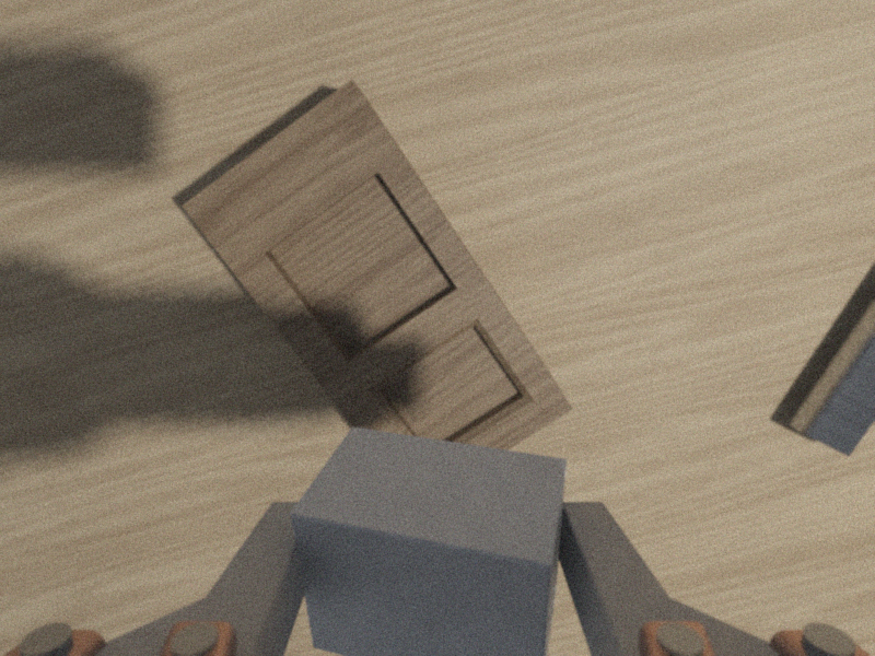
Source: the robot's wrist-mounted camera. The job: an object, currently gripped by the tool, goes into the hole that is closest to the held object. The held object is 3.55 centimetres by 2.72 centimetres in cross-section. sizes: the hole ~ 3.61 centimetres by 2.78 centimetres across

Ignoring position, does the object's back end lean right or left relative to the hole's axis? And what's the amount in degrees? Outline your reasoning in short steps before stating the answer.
Leading end at (456, 506)
20 mm back along its center line: (420, 602)
If it were straight, that would be at (462, 583)
The difference has a component of 43.8 px left
At about 7.17 px/mm, that's 43.8 / 7.17 = 6.1 mm
Its back end leans asin(6.1 / 20) = 18° that way, so its leading end points right
=> left, 18°
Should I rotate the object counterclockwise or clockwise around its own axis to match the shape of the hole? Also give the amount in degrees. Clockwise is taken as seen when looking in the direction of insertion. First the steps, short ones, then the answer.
Across its leading end, its midline runs from (359, 489) to (561, 525)
Matched to the hole, that would run from (379, 534) to (545, 473)
So it's rolled about 34° clockwise
=> counterclockwise, 34°
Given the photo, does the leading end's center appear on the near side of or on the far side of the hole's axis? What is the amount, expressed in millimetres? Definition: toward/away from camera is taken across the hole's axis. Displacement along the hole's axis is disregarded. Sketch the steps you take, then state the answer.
Leading end at (456, 506), hole at (451, 395)
Gap along the axis ≈ 82.0 mm
Pushed straight in, it lands at (444, 363)
Its miss has a component of 31.7 px to the near side
Scale that way ≈ 3.1 px/mm
Offset = 31.7 / 3.1 = 10.2 mm
=> near side, 10.2 mm
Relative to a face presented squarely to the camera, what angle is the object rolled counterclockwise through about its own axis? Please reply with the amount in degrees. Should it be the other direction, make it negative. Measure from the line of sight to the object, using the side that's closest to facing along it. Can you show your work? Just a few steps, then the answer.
Across its leading end, its midline runs from (359, 489) to (561, 525)
Square to the camera, that would run from (361, 467) to (555, 547)
So it's rolled about 16° counterclockwise
=> +16
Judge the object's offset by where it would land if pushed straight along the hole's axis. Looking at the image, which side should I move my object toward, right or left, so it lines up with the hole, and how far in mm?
Right, 1.2 mm
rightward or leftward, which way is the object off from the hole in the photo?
leftward
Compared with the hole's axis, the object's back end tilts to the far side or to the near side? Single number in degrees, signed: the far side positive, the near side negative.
+10
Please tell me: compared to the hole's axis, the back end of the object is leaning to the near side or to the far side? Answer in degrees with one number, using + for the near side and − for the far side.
-10
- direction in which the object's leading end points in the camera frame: [0.28, -0.41, 0.87]
